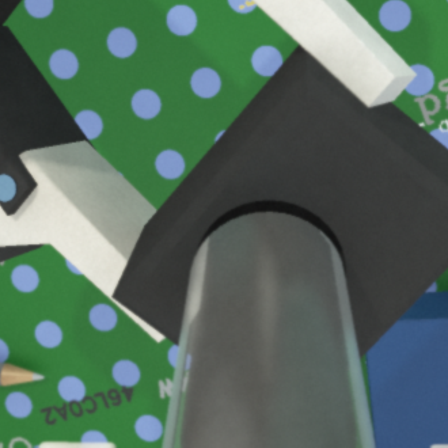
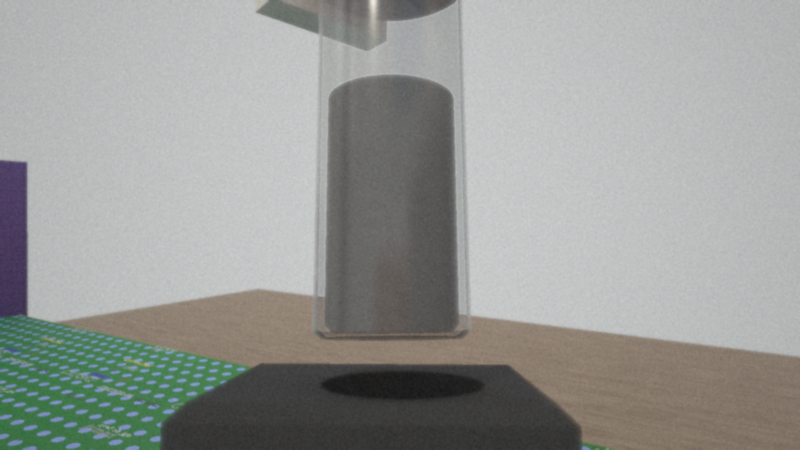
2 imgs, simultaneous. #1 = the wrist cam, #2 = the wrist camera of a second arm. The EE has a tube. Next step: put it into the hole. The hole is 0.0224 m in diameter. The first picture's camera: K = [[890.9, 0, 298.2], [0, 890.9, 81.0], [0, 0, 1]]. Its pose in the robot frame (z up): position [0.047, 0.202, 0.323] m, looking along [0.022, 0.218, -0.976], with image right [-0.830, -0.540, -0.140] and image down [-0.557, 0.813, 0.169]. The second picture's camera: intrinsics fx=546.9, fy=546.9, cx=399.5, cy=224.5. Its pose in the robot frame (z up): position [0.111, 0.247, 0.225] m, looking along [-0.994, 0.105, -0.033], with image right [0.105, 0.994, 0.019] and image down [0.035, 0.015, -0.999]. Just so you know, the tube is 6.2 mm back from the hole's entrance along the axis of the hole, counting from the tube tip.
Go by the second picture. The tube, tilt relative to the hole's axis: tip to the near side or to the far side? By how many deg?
Near side, 4°
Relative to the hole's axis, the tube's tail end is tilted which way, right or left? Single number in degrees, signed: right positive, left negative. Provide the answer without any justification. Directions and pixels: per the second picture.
-1
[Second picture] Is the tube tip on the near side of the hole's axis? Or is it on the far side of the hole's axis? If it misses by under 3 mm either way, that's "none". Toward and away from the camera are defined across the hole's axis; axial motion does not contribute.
none
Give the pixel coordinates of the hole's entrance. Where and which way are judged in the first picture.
(270, 271)
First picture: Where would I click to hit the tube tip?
(267, 279)
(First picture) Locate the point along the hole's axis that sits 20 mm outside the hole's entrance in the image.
(261, 343)
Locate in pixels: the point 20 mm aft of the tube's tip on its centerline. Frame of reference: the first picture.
(268, 362)
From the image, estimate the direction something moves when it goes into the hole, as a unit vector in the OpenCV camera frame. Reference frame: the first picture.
[0.02, -0.25, 0.97]
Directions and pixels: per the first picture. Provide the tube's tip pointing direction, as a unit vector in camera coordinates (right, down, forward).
[-0.04, -0.28, 0.96]
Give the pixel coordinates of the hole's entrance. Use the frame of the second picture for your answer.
(402, 383)
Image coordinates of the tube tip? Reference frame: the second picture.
(392, 337)
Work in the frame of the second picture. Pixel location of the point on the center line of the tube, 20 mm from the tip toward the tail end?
(391, 194)
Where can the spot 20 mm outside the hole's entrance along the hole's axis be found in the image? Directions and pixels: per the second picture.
(402, 237)
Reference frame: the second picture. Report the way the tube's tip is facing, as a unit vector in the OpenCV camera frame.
[0.01, 0.98, -0.17]
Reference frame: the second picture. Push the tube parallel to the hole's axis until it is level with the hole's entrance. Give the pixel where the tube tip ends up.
(391, 384)
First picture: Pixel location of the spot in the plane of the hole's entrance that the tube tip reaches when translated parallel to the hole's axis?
(269, 259)
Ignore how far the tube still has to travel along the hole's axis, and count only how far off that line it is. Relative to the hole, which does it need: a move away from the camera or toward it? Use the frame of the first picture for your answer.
away
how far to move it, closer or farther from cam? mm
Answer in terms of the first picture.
farther, 2 mm
